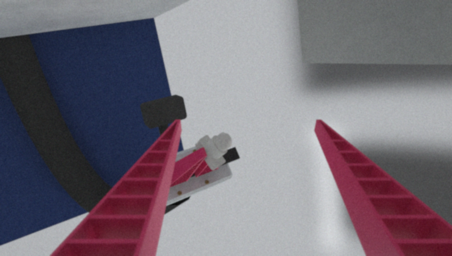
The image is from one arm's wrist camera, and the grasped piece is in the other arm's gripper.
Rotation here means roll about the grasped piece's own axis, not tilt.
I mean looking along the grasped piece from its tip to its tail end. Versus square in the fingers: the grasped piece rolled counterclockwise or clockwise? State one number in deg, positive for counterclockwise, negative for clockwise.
13

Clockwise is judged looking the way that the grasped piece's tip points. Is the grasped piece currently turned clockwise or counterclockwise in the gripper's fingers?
clockwise

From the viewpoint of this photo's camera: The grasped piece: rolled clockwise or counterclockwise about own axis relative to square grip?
counterclockwise
